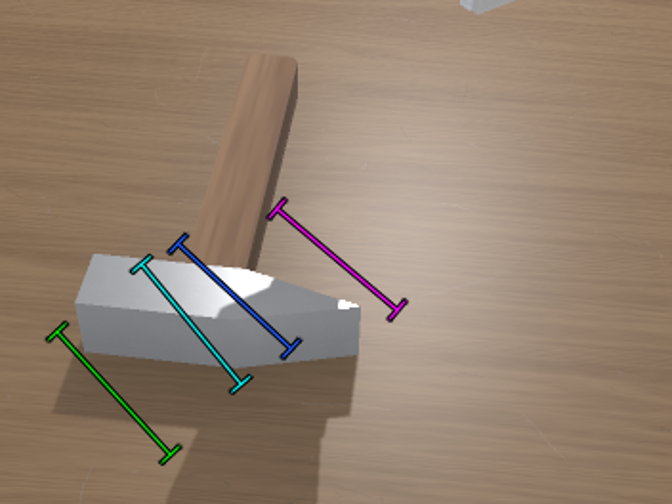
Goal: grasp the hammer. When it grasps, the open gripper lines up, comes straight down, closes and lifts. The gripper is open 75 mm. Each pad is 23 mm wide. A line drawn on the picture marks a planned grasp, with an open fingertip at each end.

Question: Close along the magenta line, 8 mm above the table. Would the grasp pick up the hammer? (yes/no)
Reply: no
